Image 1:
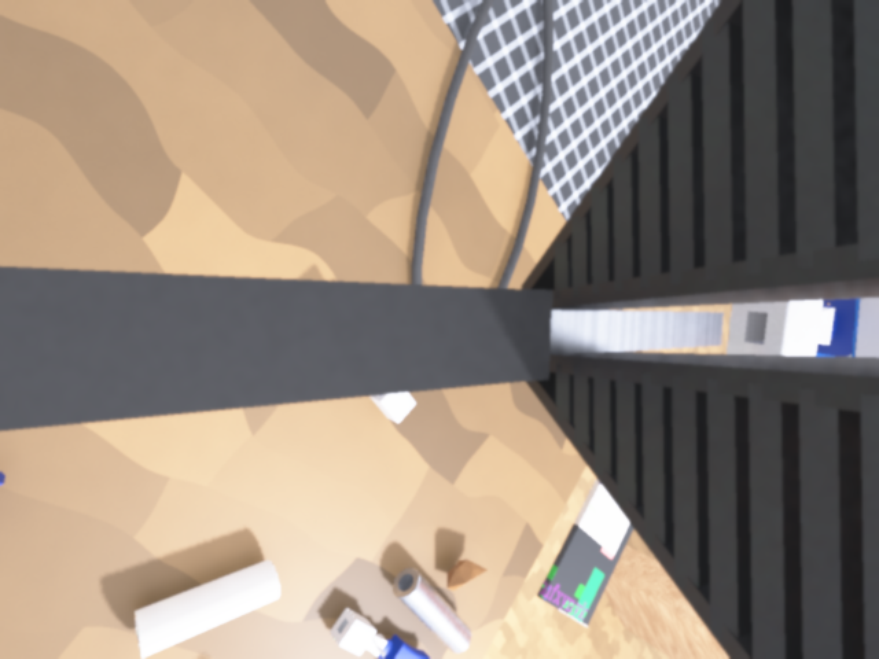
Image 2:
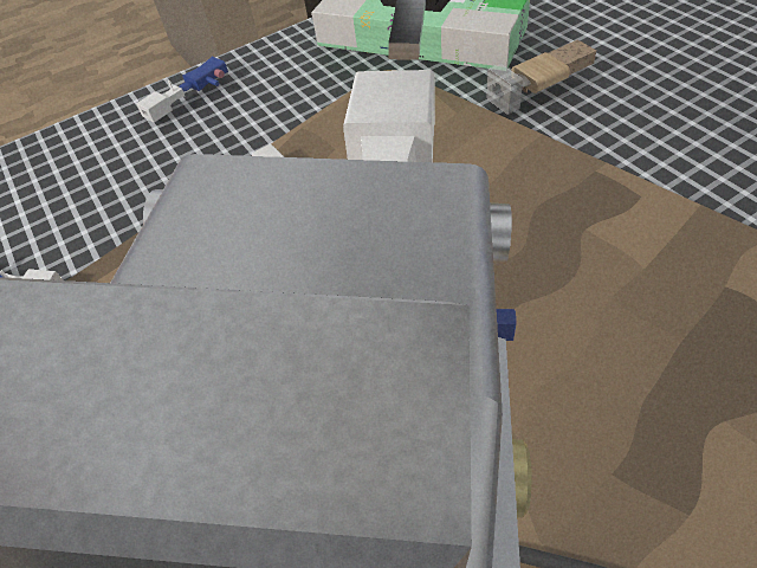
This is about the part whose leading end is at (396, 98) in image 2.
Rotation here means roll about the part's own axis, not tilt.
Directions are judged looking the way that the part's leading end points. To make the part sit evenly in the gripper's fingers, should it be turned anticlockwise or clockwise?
clockwise

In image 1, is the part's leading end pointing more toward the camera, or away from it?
toward

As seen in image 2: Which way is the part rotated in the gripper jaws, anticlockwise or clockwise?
anticlockwise

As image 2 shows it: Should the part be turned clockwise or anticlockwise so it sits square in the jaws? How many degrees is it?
3° clockwise
